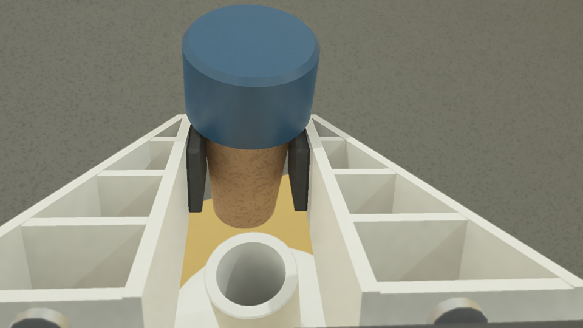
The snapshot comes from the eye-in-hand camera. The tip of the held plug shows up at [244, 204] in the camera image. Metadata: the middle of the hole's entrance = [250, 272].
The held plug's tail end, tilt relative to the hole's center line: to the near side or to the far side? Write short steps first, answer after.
Leading end at [244, 204]
30 mm back along its center line: [249, 91]
If it were straight, that would be at [226, 106]
The difference has a component of 13.1 px to the far side
At about 4.35 px/mm, that's 13.1 / 4.35 = 3.0 mm
Its tail end leans asin(3.0 / 30) = 6° that way, so its leading end points to the near side
So: far side
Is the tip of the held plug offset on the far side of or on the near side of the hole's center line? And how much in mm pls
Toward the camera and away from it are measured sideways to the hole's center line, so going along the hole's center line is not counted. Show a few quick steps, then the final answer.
Leading end at [244, 204], hole at [250, 272]
Gap along the axis ≈ 23.7 mm
Pushed straight in, it lands at [253, 257]
Its miss has a component of 14.6 px to the far side
Scale that way ≈ 3.8 px/mm
Offset = 14.6 / 3.8 = 3.8 mm
So: 3.8 mm to the far side
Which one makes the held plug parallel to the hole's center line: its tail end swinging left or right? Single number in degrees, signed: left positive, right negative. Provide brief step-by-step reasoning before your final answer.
Leading end at [244, 204]
30 mm back along its center line: [249, 91]
If it were straight, that would be at [226, 106]
The difference has a component of 25.7 px right
At about 5.95 px/mm, that's 25.7 / 5.95 = 4.3 mm
Its tail end leans asin(4.3 / 30) = 8° that way, so its leading end points left
So: +8
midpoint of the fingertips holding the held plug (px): [247, 142]
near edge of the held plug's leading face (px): [249, 228]
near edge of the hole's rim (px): [256, 305]
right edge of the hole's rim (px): [285, 265]
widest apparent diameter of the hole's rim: 70 px
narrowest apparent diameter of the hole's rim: 63 px
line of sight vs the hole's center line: 27°
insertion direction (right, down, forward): [0.03, 0.60, 0.80]
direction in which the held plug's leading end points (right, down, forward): [-0.09, 0.70, 0.71]
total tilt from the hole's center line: 10°
